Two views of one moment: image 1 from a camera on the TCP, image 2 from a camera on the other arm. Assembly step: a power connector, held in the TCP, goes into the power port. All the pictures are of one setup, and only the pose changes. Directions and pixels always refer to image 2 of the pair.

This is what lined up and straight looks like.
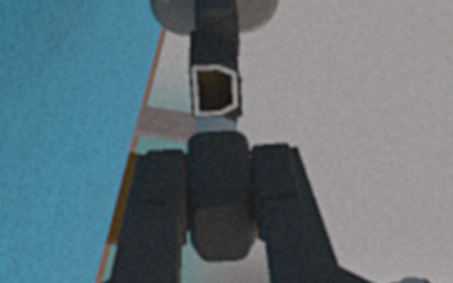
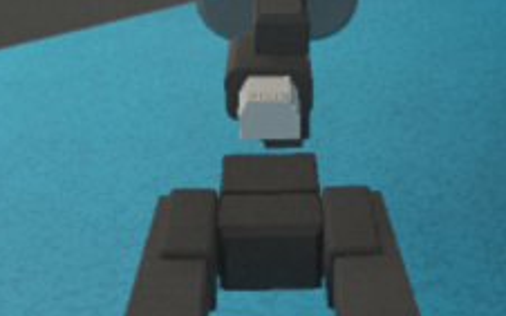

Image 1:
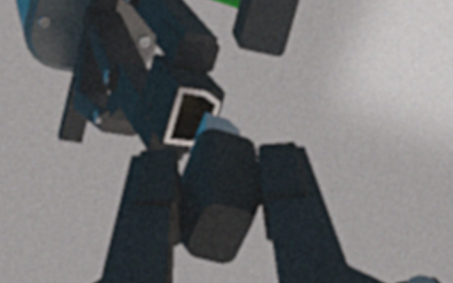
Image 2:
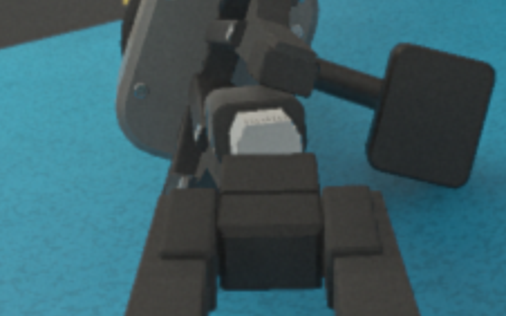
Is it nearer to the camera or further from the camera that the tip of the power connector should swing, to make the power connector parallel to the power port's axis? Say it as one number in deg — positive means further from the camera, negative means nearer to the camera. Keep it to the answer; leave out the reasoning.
+16
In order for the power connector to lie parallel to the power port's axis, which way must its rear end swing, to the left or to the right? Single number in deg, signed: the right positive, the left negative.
+9
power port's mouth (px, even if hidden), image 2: [270, 184]
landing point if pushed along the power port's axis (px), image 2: [270, 176]

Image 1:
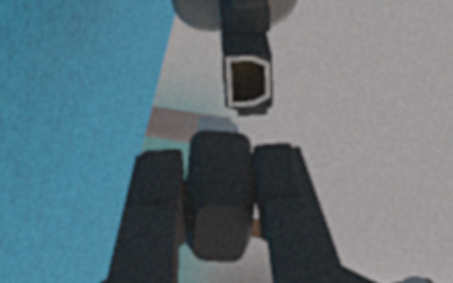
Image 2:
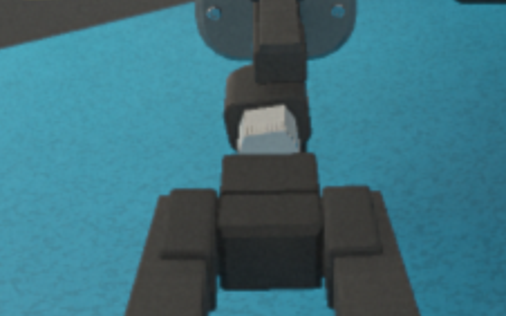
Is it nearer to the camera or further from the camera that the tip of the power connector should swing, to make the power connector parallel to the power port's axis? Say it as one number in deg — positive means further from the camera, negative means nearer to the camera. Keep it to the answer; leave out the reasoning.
0
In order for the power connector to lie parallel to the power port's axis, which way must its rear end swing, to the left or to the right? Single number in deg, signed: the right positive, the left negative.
0
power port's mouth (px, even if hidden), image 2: [270, 184]
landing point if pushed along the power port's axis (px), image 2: [268, 226]

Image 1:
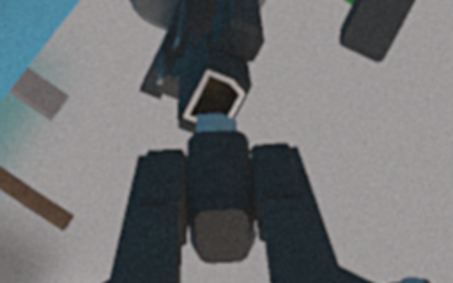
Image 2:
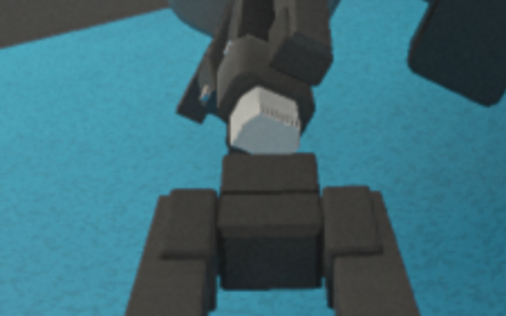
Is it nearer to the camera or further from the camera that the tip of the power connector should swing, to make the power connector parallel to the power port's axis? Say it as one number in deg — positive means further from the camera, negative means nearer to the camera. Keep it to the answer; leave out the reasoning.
-1
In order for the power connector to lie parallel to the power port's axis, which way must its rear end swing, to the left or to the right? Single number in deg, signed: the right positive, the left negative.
+2
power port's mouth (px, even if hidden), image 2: [270, 184]
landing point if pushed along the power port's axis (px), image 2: [270, 184]

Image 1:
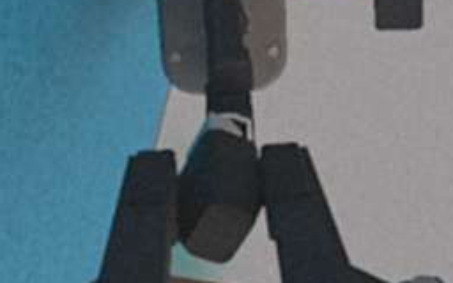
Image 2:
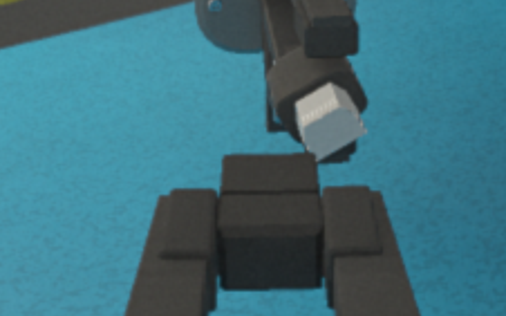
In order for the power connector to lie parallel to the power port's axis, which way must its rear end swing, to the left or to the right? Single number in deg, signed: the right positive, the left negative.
+6
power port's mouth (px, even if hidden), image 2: [270, 184]
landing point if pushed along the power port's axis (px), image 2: [341, 201]

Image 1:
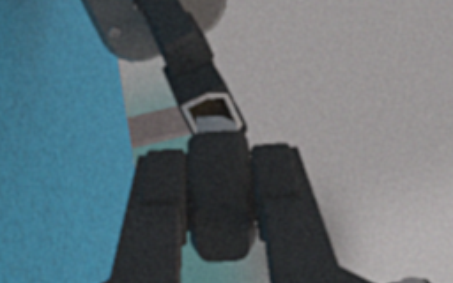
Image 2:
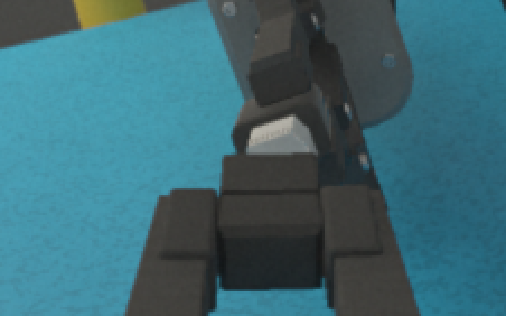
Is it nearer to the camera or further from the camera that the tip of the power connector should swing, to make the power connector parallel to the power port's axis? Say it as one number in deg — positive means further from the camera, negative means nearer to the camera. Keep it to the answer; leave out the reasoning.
+12
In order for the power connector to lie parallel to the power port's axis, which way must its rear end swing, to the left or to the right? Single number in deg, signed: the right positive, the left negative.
-4
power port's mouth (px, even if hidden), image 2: [270, 184]
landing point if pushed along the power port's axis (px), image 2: [278, 190]
